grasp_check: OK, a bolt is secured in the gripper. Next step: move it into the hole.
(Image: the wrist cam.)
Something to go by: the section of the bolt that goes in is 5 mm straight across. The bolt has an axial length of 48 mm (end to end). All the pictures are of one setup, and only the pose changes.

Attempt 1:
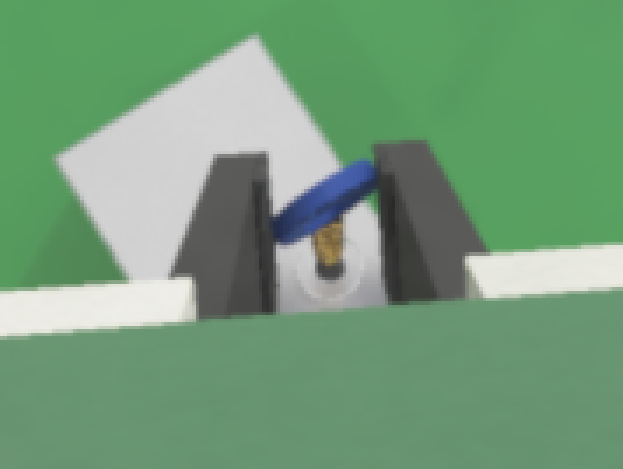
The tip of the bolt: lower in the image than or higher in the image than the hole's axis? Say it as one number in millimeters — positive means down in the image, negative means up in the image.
0.0
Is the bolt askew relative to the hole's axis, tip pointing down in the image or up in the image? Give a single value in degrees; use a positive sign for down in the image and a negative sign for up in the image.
0
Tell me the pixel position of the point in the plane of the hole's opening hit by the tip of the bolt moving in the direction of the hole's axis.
(329, 266)

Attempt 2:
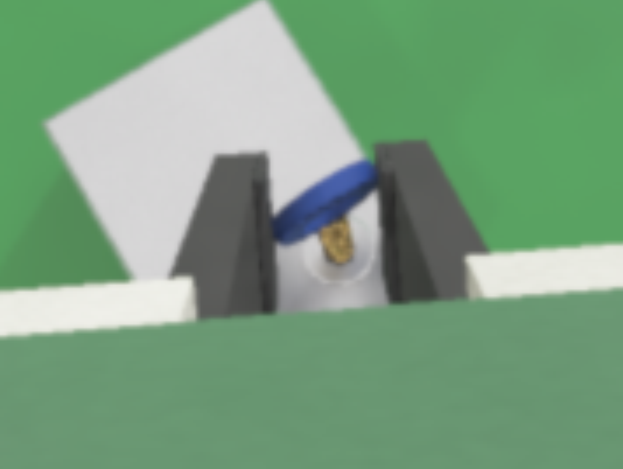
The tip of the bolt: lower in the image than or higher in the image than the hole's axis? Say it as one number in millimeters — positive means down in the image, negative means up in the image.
0.0
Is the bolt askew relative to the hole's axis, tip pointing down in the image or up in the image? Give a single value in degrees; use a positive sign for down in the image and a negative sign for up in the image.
-1
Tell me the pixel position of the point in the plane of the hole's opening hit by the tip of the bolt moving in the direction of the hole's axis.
(338, 248)

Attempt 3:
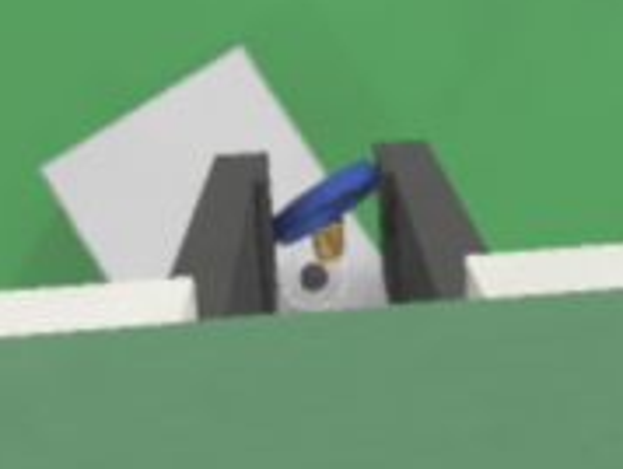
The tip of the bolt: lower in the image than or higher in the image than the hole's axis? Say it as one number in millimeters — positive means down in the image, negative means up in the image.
-1.6
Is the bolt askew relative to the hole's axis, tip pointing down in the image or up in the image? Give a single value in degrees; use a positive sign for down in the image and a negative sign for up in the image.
0
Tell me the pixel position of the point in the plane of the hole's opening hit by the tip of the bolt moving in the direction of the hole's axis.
(330, 267)
